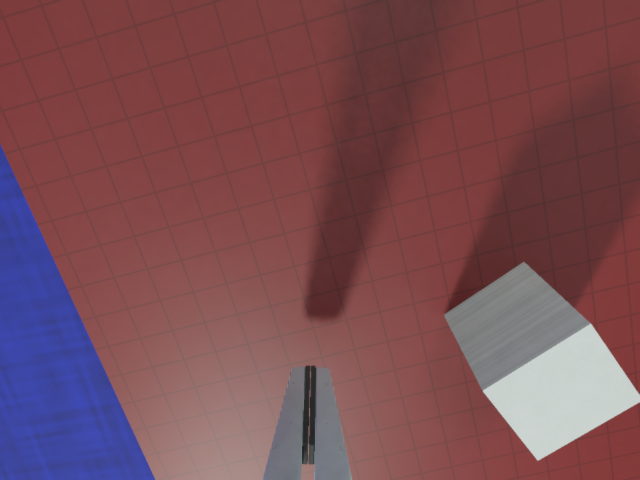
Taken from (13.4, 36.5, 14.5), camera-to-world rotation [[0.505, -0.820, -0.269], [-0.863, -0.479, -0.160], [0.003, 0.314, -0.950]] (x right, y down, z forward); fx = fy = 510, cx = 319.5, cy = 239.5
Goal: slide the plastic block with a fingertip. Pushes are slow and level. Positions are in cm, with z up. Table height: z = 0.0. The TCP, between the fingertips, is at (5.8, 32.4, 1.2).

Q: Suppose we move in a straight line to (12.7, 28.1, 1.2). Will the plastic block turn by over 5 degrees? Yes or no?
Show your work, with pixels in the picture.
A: The push goes from (310, 373) to (567, 257).
In the picture, it goes mostly right.
The center of mass is at (530, 352). Projected to the push's height, it's at (519, 337).
The push's line passes above the center of mass.
Pushing right, above the center of mass, turns it clockwise.
Answer: Yes
